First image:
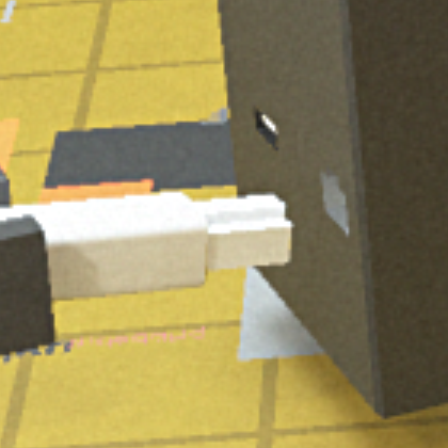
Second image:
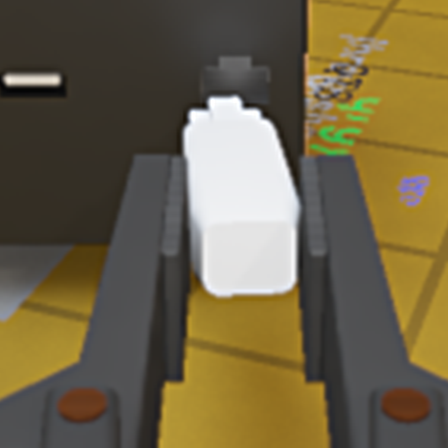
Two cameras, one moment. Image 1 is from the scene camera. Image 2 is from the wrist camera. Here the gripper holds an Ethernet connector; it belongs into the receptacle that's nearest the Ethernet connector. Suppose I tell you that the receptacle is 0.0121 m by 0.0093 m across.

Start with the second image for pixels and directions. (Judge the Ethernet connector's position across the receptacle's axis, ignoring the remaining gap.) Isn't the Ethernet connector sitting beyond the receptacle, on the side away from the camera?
Yes
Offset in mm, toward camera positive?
-3.8 mm
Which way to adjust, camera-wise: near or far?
Near.
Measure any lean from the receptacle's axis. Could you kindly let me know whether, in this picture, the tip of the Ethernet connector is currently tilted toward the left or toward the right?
The tip is tilted toward the left.
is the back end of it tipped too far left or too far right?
right
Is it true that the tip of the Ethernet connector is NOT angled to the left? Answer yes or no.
no
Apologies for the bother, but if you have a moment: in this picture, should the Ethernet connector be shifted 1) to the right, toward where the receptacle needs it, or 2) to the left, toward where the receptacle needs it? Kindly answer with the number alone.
1
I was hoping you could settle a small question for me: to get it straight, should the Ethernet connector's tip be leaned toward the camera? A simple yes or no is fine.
Yes
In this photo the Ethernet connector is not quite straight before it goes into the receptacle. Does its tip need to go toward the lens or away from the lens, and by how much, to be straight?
Toward the lens, 10°
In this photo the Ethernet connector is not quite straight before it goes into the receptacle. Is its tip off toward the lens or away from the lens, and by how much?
Away from the lens, 10°
